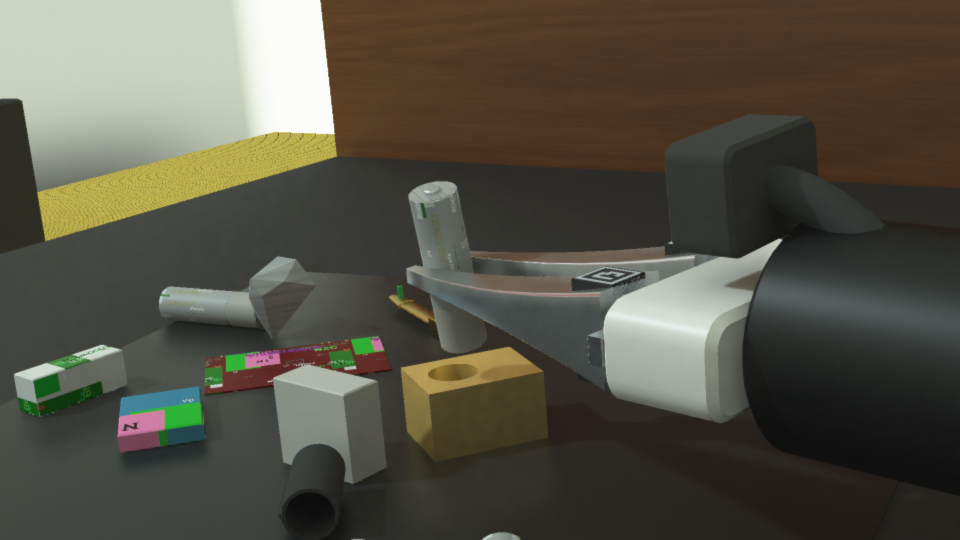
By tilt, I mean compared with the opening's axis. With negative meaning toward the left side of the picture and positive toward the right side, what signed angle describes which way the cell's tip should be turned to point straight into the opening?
-6°

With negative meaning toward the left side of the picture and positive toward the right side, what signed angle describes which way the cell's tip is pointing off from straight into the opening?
+6°

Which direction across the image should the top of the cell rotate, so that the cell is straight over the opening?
Right

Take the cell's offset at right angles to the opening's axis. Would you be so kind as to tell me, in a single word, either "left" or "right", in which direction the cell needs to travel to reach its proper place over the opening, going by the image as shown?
left

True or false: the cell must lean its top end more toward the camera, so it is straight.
False

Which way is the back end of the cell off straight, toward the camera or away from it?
Toward the camera, by 12°.

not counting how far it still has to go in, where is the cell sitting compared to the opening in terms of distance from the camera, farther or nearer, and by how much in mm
nearer, 5.8 mm

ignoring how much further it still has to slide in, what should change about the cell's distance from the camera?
make it farther

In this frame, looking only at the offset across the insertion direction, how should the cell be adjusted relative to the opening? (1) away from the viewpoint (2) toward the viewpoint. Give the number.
1
